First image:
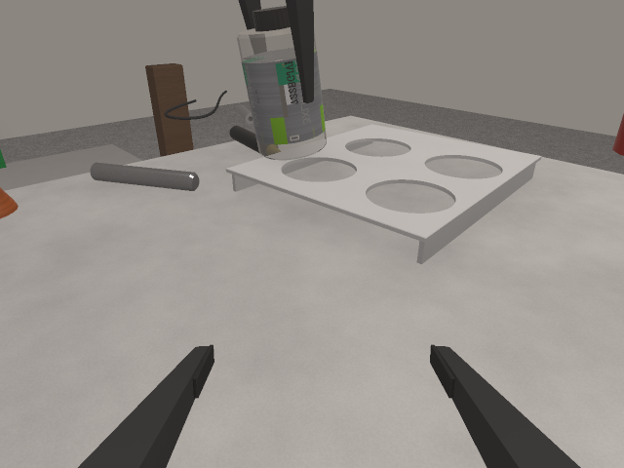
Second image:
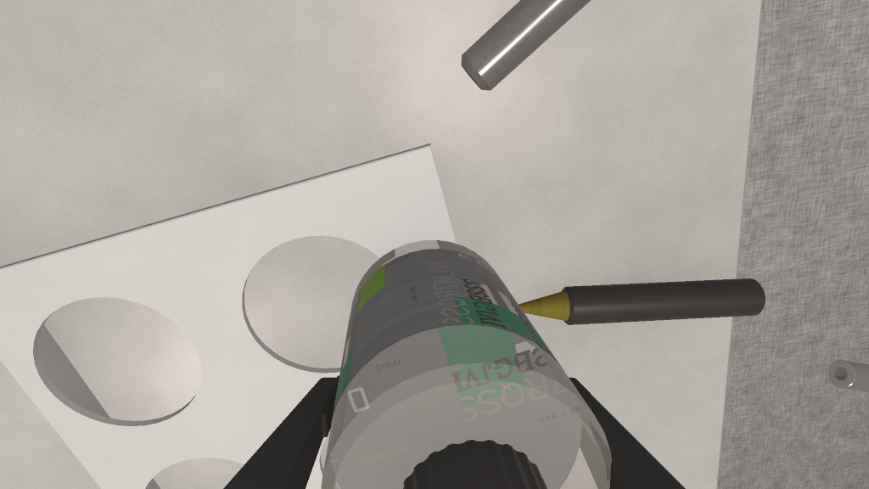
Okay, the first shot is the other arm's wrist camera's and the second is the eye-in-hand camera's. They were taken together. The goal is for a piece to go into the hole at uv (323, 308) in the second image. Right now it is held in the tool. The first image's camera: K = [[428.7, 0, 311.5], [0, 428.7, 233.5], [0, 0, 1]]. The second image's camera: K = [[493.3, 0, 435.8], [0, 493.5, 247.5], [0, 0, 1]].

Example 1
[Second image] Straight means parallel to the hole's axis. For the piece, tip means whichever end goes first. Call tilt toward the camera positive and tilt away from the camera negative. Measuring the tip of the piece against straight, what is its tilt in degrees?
-8°
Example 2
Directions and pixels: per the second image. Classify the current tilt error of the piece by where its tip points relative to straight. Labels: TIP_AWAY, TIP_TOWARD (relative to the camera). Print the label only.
TIP_AWAY
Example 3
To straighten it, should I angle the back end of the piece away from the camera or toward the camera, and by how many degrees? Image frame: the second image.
Away from the camera, 8 degrees
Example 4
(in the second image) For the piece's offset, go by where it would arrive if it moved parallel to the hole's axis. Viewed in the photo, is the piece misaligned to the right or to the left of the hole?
Right
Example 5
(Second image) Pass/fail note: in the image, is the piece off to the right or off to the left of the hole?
Off to the right
